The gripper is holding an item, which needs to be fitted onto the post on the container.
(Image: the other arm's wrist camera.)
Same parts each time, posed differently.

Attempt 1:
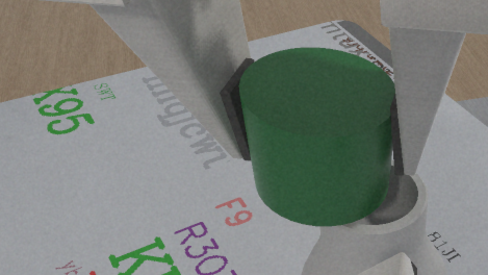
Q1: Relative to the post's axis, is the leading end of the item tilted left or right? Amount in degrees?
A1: left, 4°
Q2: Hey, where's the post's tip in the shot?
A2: (372, 191)

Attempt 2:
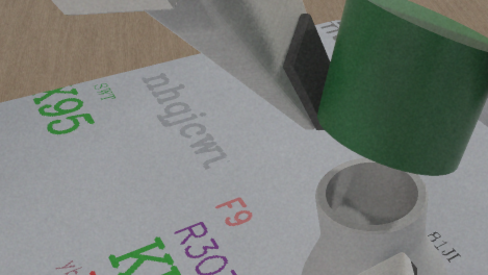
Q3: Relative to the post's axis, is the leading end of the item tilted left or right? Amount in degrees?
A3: left, 18°
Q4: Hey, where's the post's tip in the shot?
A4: (372, 191)

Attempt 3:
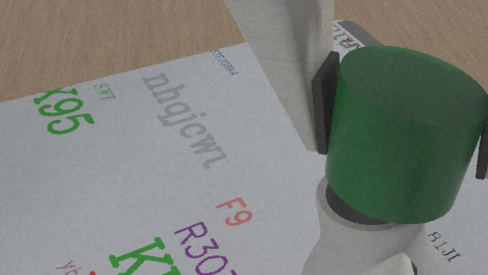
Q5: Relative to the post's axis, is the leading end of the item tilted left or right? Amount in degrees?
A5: left, 12°
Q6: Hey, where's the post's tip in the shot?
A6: (372, 191)
